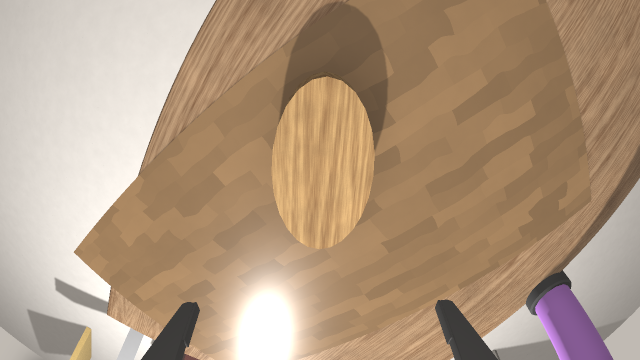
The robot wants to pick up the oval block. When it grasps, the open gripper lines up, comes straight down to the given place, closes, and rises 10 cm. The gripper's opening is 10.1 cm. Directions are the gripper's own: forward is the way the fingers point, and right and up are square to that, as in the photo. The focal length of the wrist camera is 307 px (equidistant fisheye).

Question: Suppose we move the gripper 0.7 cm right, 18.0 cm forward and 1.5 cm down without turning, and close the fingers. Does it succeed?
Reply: Yes.

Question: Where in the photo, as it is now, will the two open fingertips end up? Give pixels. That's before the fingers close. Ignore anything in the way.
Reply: [269, 159] and [377, 158]

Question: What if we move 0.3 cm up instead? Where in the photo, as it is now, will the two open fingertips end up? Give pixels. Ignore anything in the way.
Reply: [196, 301] and [438, 298]

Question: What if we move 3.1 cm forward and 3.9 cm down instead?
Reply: [230, 306] and [404, 304]

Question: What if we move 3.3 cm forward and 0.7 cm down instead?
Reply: [219, 266] and [414, 264]

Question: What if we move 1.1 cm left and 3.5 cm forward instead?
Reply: [197, 251] and [394, 251]

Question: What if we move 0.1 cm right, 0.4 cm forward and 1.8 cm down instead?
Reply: [212, 323] and [426, 321]

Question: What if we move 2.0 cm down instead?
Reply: [209, 331] and [425, 329]

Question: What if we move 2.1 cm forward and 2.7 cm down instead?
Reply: [222, 308] and [412, 306]
